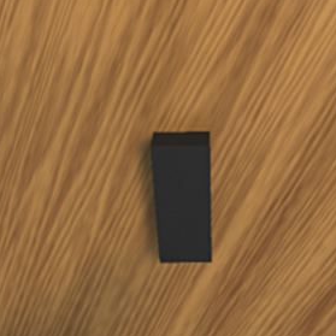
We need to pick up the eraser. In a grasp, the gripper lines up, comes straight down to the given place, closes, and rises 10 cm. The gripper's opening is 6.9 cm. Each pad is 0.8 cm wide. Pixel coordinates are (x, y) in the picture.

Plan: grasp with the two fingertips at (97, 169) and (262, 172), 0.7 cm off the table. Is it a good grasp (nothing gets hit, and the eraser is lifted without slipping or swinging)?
Yes
